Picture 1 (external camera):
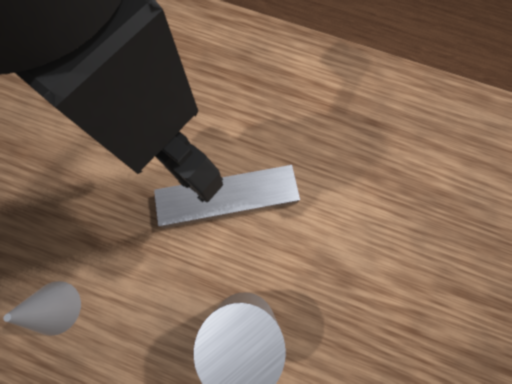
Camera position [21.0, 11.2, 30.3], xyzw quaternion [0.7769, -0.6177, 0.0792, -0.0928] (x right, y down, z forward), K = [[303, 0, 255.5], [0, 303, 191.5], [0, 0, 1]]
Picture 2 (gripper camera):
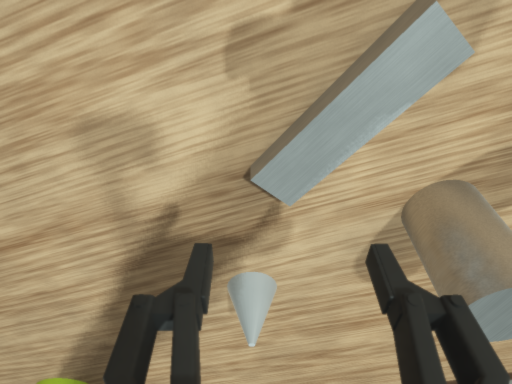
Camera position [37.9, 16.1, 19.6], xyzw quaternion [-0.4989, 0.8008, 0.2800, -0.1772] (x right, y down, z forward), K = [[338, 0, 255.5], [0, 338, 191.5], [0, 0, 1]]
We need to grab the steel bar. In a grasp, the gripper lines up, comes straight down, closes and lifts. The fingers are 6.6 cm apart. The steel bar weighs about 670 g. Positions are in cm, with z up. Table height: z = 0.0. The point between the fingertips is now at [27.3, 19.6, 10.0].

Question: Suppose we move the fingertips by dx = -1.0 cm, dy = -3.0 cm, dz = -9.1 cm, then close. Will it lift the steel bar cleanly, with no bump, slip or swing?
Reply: No.

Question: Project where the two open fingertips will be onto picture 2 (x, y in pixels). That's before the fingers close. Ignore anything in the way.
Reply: [275, 136] and [380, 136]
